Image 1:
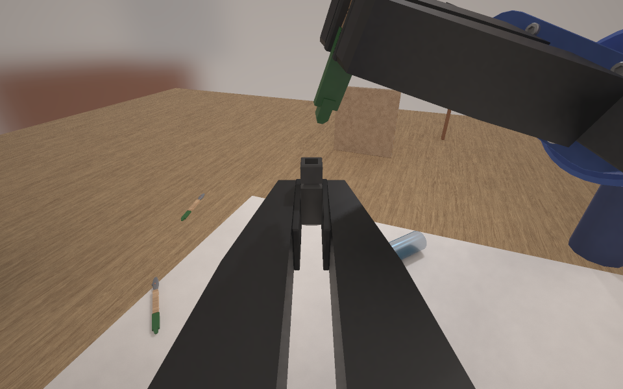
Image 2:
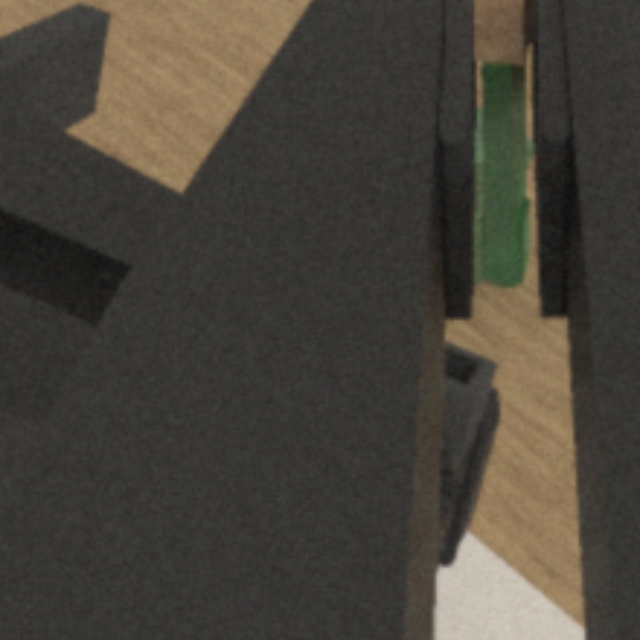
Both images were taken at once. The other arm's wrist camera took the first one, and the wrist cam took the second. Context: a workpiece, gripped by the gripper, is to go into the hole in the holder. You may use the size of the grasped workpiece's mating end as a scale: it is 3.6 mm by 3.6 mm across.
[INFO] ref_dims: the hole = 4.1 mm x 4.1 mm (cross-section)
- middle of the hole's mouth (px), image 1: (311,161)
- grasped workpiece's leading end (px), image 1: (319,122)
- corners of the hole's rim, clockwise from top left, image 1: (305,158), (317,158), (318,164), (304,164)
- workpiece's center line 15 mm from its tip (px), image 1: (337,74)
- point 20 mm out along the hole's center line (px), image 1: (311,95)
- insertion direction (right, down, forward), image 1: [0.00, 0.85, 0.52]
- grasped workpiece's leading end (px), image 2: (506,280)
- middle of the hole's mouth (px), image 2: (453,365)
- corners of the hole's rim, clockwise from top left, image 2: (441,345), (481,362), (467,385), (425,367)
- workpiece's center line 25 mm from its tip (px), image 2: (504,47)
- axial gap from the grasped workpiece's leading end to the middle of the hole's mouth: 12 mm
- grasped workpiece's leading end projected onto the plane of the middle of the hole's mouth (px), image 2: (472,390)
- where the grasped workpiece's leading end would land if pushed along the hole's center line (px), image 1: (319,157)
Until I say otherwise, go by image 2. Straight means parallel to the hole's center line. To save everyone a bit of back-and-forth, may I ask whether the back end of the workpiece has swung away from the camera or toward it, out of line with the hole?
Toward
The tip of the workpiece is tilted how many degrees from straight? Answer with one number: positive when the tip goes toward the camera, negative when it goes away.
-16.5°
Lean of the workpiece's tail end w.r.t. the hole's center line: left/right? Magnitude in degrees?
left, 12.7°
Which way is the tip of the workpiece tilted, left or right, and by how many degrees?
Right, 12.7 degrees
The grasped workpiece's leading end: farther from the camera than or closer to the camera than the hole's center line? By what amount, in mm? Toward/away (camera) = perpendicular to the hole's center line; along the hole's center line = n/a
closer, 3 mm
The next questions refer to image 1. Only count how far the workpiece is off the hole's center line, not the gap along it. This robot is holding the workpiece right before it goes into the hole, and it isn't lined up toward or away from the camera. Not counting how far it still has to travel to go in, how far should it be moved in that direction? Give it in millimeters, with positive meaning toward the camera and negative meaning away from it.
+3 mm
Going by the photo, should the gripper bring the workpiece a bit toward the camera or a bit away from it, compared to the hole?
A bit toward the camera, 3 mm.
